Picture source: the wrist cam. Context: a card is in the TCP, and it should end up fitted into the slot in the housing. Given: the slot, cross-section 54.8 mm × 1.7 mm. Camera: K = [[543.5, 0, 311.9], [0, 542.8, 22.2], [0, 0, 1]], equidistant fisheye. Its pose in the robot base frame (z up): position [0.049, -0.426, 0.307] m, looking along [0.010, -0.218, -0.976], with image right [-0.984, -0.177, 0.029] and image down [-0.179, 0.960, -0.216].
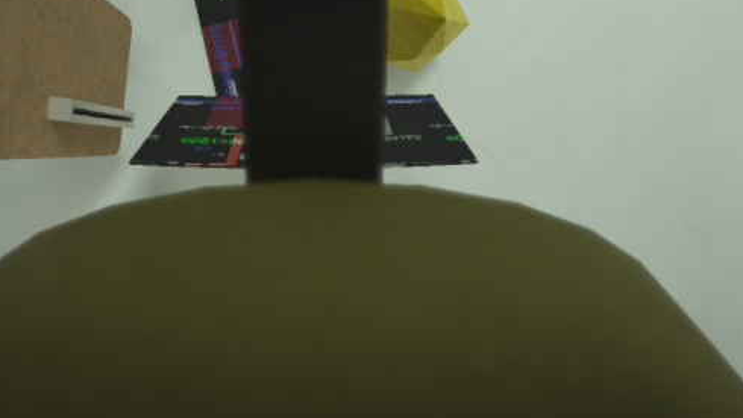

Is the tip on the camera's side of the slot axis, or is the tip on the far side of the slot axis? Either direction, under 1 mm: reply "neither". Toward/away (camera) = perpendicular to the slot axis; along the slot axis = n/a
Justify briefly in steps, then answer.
Tip at [157, 124], slot at [107, 116]
Gap along the axis ≈ 17.9 mm
Pushed straight in, it lands at [100, 119]
Its miss has a component of 6.7 px towards the camera
Scale that way ≈ 1.11 px/mm
Offset = 6.7 / 1.11 = 6.0 mm
Answer: camera's side
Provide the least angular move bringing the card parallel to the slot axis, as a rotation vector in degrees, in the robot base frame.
[0, -2, -4]
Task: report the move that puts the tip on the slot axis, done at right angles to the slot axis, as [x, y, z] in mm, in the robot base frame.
[0.1, -1.1, -6.0]
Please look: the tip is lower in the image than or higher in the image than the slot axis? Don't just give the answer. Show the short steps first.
Tip at [157, 124], slot at [107, 116]
Gap along the axis ≈ 17.9 mm
Pushed straight in, it lands at [100, 119]
Its miss has a component of 3.4 px down in the image
Scale that way ≈ 3.26 px/mm
Offset = 3.4 / 3.26 = 1.0 mm
Answer: lower
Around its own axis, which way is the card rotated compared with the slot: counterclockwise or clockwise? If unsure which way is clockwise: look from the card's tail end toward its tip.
counterclockwise
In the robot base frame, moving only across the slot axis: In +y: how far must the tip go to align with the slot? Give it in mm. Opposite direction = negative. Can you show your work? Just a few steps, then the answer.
Move down in the image ≈ -1.0 mm, along [-0.12, 0.99, -0.01]
Move away from the camera ≈ 6.0 mm, along [0.00, -0.01, -1.00]
y: -1.0 × 0.99 + 6.0 × -0.01 = -1.0 mm
Answer: -1.0
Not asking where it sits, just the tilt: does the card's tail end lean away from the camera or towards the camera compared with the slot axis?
towards
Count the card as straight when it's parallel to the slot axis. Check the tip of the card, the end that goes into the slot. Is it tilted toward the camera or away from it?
Away from it
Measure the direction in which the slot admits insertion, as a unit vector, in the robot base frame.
[0.99, 0.12, 0.00]
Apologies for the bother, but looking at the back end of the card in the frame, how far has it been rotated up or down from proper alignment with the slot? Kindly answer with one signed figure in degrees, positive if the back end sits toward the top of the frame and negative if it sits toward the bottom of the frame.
+4°
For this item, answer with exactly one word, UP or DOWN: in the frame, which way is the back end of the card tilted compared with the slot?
UP
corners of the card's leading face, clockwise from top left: [177, 96], [177, 99], [130, 162], [130, 159]
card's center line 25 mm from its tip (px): [241, 126]
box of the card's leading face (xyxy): [130, 96, 177, 162]
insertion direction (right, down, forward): [-1.00, -0.06, -0.02]
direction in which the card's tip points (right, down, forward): [-1.00, 0.01, 0.00]
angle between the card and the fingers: 90°
